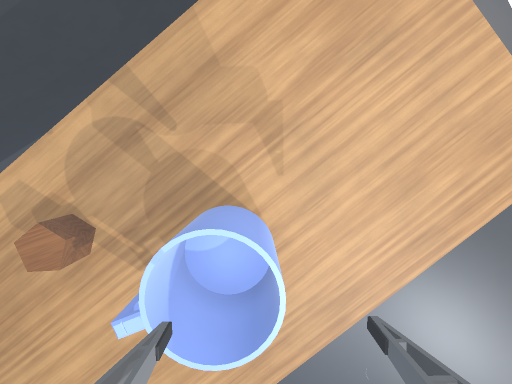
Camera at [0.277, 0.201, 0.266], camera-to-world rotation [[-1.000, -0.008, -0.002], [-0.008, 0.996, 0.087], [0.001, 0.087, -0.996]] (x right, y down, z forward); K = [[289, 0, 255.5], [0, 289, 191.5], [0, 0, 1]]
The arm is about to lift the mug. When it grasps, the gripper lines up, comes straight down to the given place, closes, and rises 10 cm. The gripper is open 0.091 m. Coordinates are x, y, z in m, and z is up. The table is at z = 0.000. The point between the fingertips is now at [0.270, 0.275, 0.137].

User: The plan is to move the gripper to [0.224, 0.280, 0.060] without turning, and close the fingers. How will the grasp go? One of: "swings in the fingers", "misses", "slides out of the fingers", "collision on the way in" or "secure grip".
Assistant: secure grip

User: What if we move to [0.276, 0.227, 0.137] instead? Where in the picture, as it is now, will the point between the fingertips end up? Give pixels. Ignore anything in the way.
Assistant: [256, 224]

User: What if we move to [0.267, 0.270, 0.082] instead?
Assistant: [270, 272]
